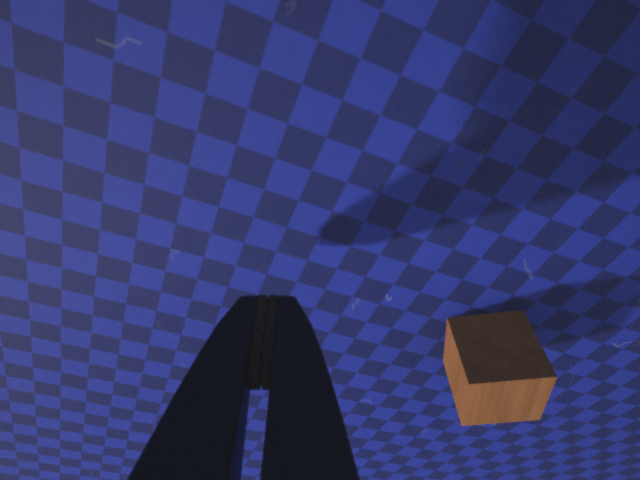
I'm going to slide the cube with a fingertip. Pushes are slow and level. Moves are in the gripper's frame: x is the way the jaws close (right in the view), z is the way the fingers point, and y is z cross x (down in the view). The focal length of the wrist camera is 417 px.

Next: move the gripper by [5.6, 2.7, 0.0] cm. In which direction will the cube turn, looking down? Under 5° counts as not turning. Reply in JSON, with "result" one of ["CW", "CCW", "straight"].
{"result": "CW"}
